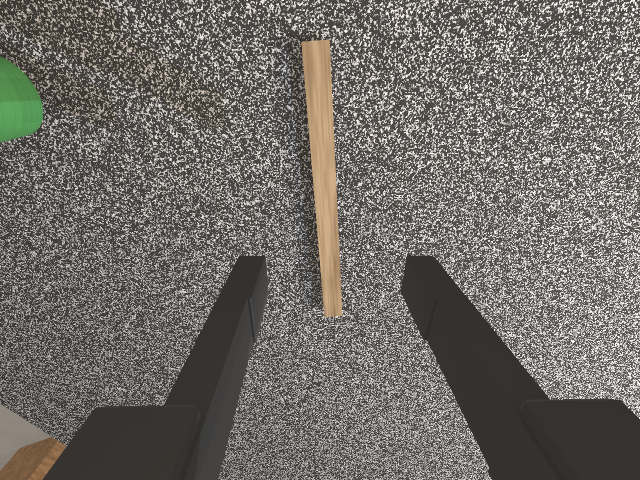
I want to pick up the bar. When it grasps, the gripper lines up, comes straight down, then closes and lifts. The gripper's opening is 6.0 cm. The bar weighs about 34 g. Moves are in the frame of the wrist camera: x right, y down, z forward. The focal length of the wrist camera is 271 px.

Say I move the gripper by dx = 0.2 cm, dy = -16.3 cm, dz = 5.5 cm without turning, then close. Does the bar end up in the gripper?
No.

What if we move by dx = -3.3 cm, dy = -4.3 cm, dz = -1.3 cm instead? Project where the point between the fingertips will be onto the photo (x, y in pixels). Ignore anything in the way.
[254, 167]

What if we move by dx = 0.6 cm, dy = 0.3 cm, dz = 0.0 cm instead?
[349, 281]
